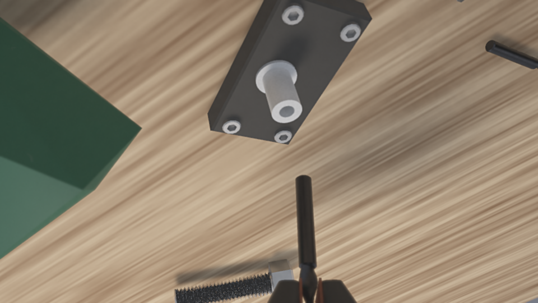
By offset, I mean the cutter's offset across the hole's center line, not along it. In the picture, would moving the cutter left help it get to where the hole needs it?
No
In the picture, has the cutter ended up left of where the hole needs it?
Yes
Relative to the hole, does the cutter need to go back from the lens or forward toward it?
Back from the lens, 1.5 mm.
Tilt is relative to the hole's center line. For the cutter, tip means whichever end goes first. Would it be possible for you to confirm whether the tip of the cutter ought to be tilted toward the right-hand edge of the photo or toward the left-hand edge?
It ought to be tilted toward the left-hand edge.
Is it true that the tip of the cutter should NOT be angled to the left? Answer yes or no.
no
